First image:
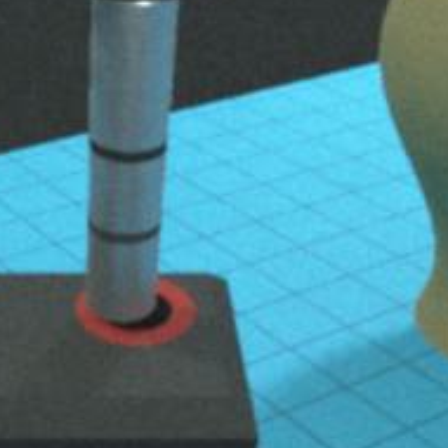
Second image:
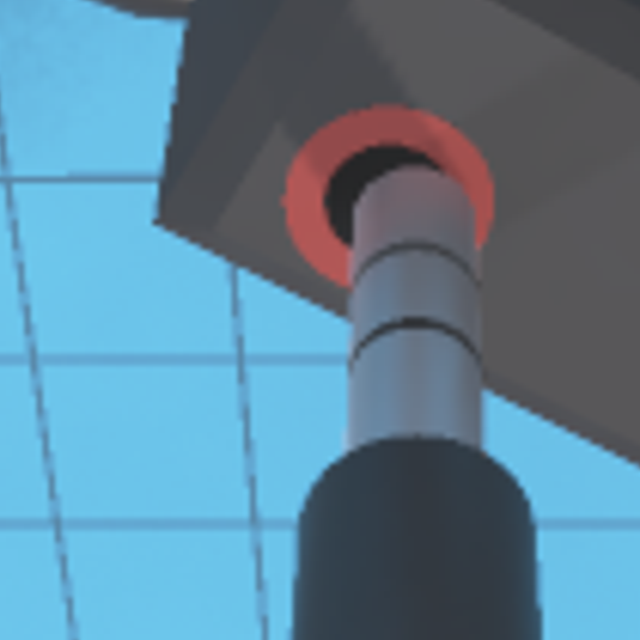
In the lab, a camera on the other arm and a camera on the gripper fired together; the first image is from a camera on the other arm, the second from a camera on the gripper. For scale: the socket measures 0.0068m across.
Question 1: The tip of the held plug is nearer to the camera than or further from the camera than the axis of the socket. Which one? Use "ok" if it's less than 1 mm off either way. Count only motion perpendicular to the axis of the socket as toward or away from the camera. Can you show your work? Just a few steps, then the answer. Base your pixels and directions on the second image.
The second image: tip at [414, 214], socket at [389, 203]
The first image: tip at [120, 308], socket at [135, 309]
Let g be the gap along the axis, d the offset away from the second image's camera, and s the offset to the right in the second image
s ≈ 1.3 mm
In the second image it looks 0.6 mm out along the axis: 0.45 g + 0.89 d - 0.01 s = 0.6
In the first image it looks 0.0 mm out along the axis: 0.81 g + 0.48 d - 0.34 s = 0.0
Solving: g = 0.2 mm, d = 0.6 mm
Answer: ok
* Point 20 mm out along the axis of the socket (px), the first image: [147, 104]
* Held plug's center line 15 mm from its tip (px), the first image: [127, 160]
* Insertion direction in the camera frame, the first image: [0.00, 0.75, 0.67]
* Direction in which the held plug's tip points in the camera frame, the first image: [0.00, 0.75, 0.67]
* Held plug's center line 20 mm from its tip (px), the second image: [415, 415]
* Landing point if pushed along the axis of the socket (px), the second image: [414, 213]
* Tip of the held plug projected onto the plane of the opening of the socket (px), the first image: [120, 310]
